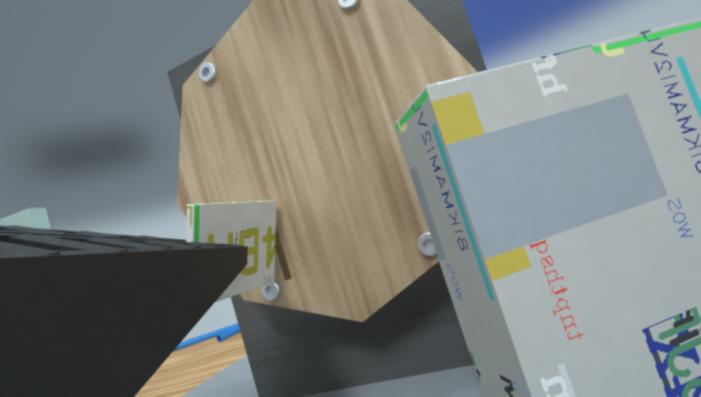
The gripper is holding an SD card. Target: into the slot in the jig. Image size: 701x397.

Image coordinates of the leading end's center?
[272, 241]
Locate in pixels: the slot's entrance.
[276, 240]
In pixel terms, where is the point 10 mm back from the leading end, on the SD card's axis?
[250, 245]
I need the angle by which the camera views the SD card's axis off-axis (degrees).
36
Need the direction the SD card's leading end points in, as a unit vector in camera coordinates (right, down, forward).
[0.42, -0.02, 0.91]
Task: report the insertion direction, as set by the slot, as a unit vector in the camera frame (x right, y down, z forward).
[0.34, -0.02, 0.94]
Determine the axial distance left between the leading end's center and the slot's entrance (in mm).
2.4
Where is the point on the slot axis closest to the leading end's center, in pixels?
[272, 241]
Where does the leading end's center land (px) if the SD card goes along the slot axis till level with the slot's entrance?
[276, 240]
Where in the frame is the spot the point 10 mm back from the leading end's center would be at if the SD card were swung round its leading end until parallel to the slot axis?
[253, 245]
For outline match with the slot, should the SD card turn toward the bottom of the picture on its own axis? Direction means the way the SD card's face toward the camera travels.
No
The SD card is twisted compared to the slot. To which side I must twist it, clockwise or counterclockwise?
Counterclockwise
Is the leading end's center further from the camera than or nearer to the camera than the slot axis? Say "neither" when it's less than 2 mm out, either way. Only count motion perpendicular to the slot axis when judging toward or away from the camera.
neither
